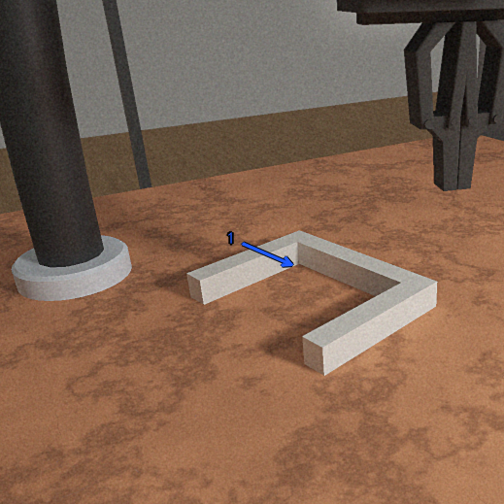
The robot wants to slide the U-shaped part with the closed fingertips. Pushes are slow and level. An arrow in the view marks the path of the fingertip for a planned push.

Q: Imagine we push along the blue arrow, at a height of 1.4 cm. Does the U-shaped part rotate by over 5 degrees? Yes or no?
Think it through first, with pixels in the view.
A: The push goes from (243, 243) to (291, 264).
In the view, it goes mostly right.
The center of mass is at (325, 282). Projected to the push's height, it's at (324, 278).
The push's line passes through the center of mass.
Pushing right, through the center of mass, slides it with almost no turn.
Answer: No
